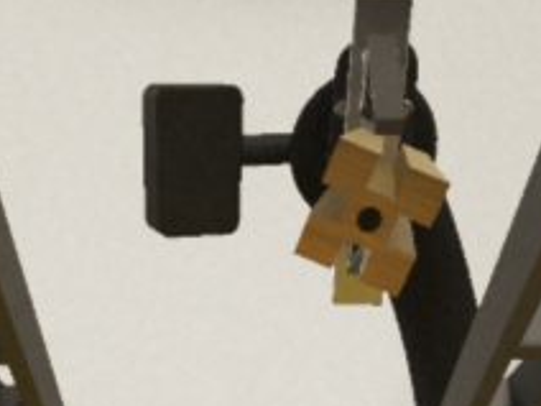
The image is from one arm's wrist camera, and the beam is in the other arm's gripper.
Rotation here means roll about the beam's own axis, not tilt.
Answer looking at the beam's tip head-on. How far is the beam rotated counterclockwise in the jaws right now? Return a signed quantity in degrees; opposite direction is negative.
-20
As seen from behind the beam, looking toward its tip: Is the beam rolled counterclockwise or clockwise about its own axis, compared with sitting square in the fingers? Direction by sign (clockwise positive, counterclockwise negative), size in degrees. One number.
-20
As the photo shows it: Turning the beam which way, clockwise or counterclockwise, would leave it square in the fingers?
counterclockwise
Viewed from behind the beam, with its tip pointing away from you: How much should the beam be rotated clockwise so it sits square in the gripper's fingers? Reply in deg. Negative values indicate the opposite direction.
20
